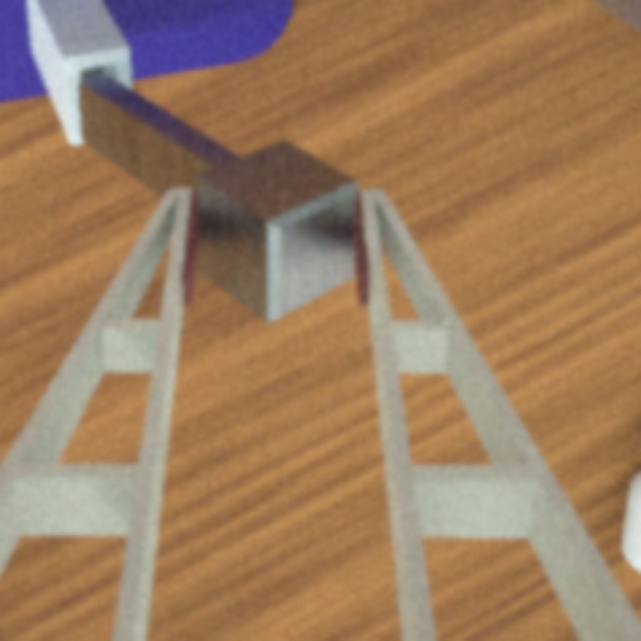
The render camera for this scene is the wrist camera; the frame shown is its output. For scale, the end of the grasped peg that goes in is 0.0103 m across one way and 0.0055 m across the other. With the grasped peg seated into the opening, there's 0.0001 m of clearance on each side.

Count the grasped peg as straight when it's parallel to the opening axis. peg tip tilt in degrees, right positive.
-19

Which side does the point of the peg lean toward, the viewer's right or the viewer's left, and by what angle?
The viewer's left, 19°

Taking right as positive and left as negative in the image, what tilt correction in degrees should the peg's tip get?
19°

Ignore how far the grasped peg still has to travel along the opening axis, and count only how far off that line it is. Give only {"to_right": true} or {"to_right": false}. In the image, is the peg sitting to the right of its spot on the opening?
{"to_right": false}

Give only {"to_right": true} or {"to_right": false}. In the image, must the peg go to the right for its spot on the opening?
{"to_right": true}

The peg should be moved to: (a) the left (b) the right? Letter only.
b

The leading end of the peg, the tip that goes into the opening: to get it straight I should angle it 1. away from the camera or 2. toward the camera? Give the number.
1

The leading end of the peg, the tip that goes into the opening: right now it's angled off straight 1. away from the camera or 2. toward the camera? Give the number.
2

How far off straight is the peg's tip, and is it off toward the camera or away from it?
7°, toward the camera
